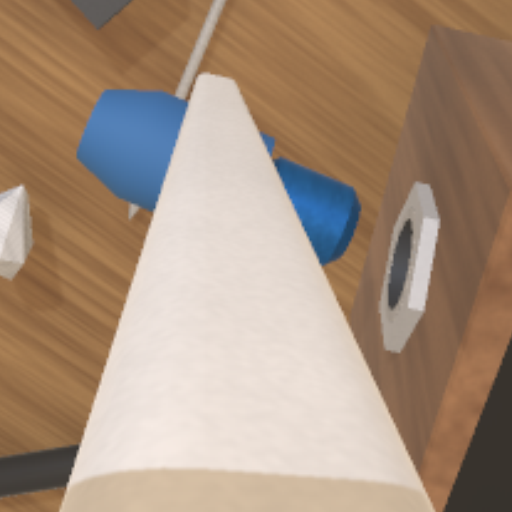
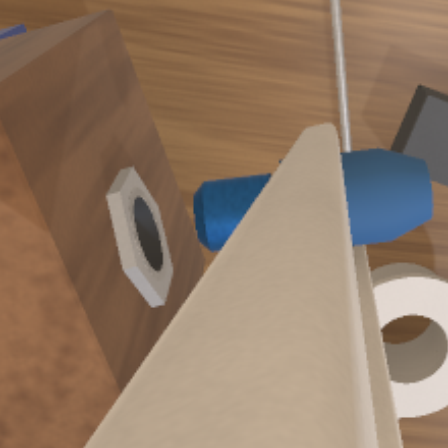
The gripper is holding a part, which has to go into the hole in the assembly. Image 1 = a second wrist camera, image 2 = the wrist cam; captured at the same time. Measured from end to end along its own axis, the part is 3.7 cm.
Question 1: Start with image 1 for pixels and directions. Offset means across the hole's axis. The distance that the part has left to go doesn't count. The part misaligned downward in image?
No
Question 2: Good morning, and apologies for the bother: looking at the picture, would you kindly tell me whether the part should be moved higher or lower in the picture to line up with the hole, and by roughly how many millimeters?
Lower, by 2.7 mm
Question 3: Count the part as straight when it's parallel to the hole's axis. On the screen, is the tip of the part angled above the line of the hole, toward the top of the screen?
No
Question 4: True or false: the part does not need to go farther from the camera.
True
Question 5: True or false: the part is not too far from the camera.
False
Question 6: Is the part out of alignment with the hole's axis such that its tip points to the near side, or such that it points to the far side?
Far side
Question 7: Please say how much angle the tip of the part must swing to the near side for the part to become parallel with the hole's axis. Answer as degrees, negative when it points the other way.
4
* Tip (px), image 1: (348, 231)
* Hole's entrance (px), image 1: (400, 264)
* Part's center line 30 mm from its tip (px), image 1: (143, 145)
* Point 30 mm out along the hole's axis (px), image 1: (177, 213)
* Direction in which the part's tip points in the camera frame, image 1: [0.92, 0.39, 0.02]
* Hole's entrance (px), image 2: (148, 233)
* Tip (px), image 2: (197, 217)
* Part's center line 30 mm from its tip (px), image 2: (382, 194)
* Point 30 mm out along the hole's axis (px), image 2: (334, 179)
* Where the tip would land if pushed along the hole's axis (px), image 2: (154, 230)
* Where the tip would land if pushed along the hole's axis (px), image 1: (400, 242)
